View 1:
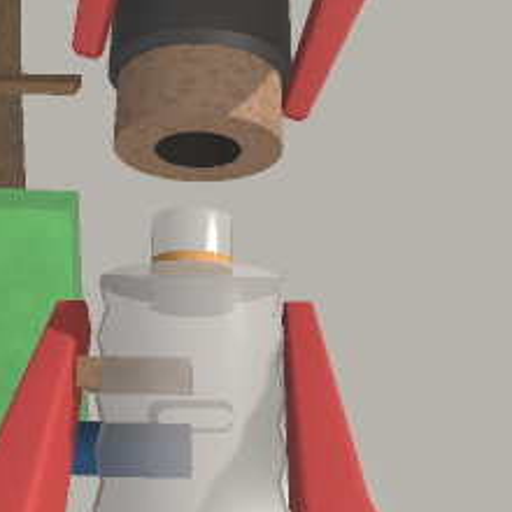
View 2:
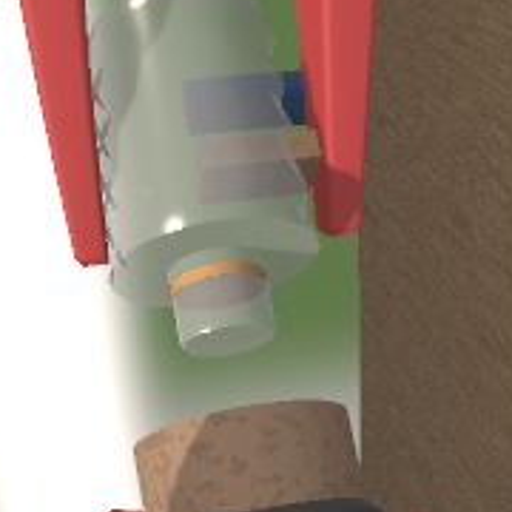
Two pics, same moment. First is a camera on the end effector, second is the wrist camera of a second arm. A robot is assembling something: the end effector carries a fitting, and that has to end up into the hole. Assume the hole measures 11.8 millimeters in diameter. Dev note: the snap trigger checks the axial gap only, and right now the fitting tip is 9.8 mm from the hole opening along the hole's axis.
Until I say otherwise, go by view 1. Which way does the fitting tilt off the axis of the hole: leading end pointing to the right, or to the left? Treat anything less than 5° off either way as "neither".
neither
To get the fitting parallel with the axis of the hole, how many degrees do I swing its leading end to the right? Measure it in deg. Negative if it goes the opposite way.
0
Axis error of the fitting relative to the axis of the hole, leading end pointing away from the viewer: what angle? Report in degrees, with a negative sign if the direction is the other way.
0
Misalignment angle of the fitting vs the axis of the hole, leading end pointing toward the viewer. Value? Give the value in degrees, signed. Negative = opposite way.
0
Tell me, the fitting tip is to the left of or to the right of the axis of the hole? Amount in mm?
0.5 mm left
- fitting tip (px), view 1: [192, 219]
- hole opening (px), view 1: [198, 150]
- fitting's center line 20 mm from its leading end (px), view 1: [190, 375]
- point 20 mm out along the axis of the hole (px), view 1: [195, 297]
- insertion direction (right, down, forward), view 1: [0.00, -0.93, 0.36]
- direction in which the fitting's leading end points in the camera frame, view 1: [-0.01, -0.94, 0.35]
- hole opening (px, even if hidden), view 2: [241, 432]
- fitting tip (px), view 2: [229, 341]
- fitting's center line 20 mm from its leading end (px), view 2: [199, 175]
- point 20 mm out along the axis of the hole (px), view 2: [209, 256]
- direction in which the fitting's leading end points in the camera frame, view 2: [0.22, 0.94, -0.25]
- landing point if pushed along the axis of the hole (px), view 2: [245, 430]
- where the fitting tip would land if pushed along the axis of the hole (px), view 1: [194, 148]
